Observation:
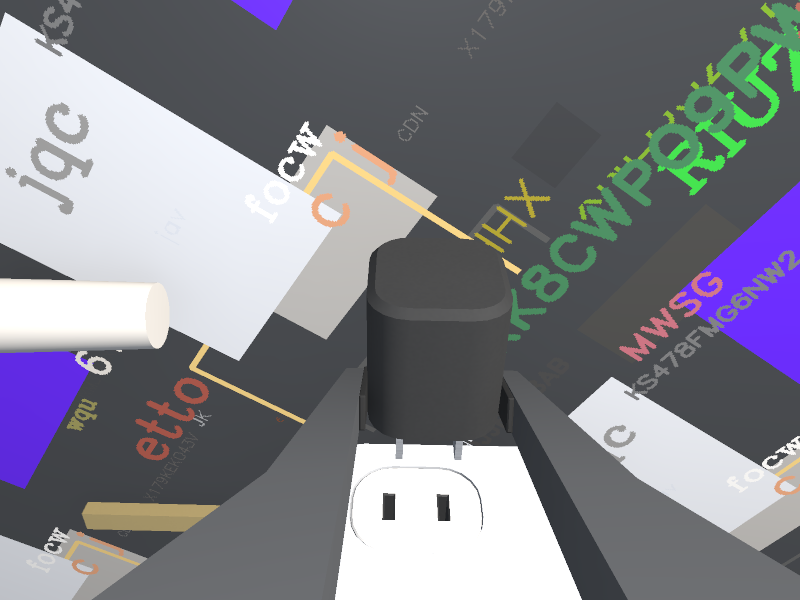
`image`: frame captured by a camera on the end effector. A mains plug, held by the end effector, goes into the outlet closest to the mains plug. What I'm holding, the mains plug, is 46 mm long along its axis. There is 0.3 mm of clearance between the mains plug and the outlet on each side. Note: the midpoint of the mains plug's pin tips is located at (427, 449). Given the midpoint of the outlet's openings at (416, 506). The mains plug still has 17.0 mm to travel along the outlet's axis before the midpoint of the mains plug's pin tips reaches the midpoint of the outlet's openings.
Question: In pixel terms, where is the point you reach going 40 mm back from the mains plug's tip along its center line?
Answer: (436, 298)

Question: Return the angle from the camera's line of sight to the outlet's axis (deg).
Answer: 39 degrees

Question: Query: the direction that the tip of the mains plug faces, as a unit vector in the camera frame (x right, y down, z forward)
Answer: [-0.02, 0.83, 0.55]

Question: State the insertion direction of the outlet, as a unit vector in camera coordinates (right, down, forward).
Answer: [-0.02, 0.83, 0.55]

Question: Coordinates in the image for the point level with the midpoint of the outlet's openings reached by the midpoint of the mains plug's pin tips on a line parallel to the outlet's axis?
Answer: (424, 501)

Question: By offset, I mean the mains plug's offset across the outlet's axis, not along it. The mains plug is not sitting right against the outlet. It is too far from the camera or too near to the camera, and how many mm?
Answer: Too far from the camera, by 2 mm.

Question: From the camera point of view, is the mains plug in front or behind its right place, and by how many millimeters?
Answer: Behind, 2 mm

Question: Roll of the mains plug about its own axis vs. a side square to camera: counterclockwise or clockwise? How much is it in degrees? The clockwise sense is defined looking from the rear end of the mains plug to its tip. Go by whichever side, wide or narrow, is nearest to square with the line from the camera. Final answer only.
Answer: counterclockwise, 4 degrees

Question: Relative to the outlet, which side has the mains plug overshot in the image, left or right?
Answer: Right

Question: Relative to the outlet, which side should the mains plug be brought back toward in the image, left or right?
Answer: Left
